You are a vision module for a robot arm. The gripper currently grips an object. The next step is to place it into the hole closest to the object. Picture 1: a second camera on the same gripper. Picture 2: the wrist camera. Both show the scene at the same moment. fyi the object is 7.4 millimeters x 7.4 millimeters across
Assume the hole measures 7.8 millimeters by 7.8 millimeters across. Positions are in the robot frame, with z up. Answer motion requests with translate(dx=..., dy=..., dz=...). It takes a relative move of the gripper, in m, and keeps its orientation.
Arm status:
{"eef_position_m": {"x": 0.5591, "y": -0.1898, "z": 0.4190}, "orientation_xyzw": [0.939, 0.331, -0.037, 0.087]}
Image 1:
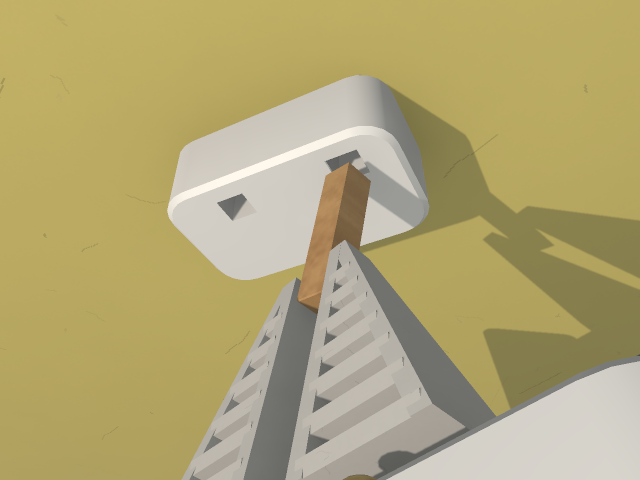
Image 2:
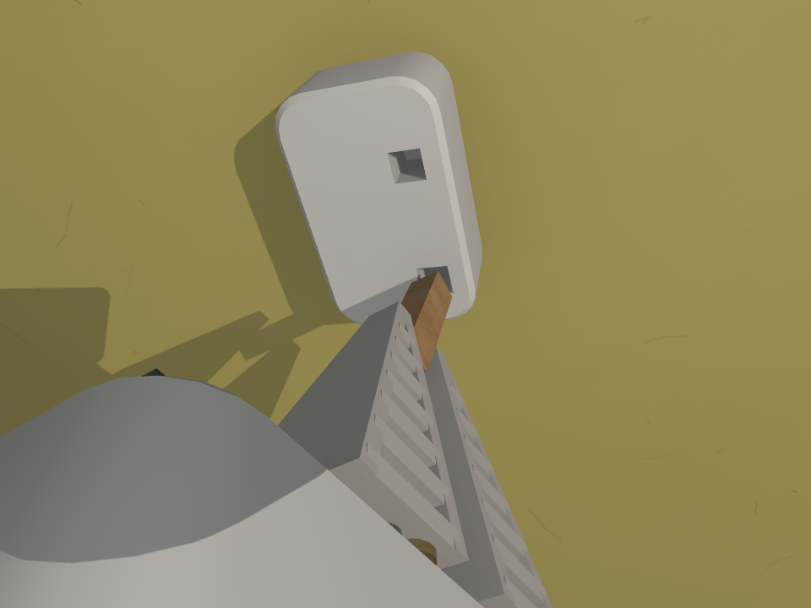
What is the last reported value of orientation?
[0.939, 0.331, -0.037, 0.087]
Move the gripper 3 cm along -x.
translate(dx=-0.0300, dy=0.0000, dz=0.0000)
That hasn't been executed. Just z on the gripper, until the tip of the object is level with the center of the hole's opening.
translate(dx=0.0000, dy=0.0000, dz=-0.0035)
